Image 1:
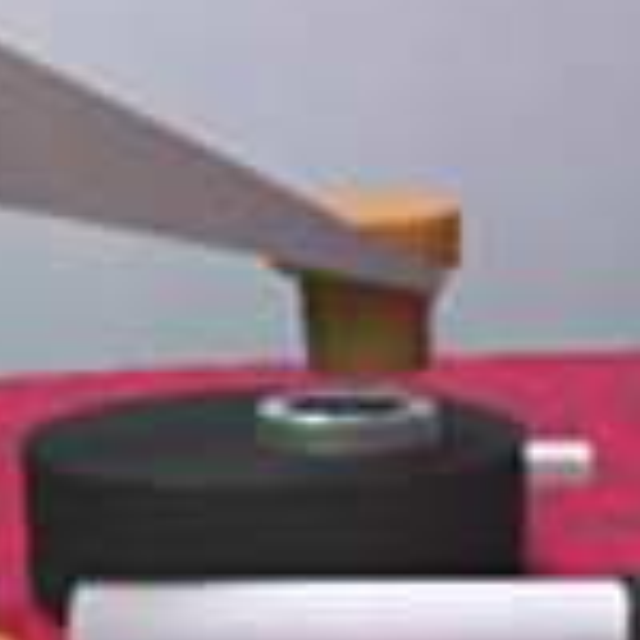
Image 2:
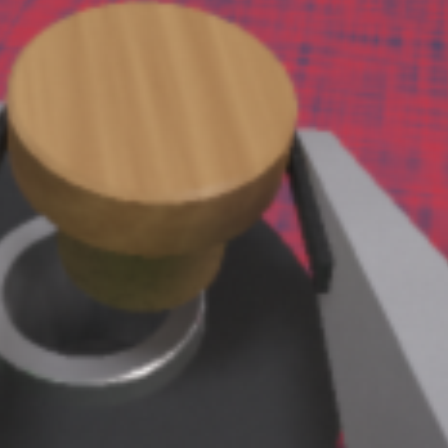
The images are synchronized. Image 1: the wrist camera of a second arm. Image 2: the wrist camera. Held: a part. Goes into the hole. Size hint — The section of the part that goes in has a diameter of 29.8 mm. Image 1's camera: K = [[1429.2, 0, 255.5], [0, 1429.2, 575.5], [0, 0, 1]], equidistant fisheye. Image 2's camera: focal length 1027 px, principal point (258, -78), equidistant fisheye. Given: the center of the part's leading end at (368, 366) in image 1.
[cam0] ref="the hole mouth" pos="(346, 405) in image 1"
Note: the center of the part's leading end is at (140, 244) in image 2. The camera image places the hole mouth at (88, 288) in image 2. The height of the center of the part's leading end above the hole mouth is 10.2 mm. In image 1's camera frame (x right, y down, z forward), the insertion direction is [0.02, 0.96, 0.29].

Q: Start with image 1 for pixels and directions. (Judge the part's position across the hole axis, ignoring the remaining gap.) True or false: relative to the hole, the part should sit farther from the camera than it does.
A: True

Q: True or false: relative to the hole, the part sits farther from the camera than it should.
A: False

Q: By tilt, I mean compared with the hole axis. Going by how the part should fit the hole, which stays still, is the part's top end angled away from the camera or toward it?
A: The top end is angled 6 degrees toward the camera.

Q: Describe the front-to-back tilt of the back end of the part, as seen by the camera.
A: Leaning toward the camera
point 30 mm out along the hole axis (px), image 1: (344, 274)
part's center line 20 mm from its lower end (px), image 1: (366, 277)
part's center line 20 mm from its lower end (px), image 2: (146, 163)
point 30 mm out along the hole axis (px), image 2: (75, 163)
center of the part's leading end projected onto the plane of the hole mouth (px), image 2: (142, 283)
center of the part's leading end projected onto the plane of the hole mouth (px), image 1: (368, 411)

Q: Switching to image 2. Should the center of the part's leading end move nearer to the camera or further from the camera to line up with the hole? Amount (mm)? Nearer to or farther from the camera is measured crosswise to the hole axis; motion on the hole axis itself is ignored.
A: 0 mm
